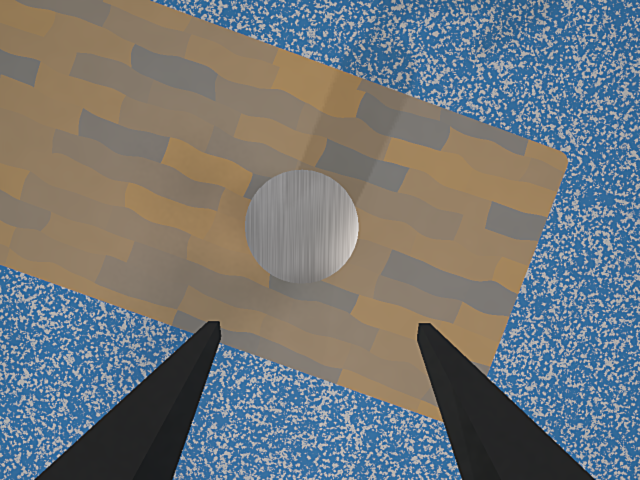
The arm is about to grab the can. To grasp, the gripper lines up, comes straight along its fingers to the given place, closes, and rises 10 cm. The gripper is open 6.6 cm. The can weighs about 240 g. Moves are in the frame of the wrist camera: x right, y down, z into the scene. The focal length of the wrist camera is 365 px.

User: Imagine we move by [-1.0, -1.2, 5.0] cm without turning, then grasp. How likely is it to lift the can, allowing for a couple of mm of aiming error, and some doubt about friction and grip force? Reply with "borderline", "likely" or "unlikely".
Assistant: unlikely

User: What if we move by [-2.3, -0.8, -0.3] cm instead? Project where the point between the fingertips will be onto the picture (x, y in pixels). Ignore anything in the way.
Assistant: [248, 308]

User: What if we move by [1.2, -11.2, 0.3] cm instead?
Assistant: [354, 2]

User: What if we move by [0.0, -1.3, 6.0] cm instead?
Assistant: [319, 274]

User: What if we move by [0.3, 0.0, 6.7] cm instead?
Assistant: [324, 297]
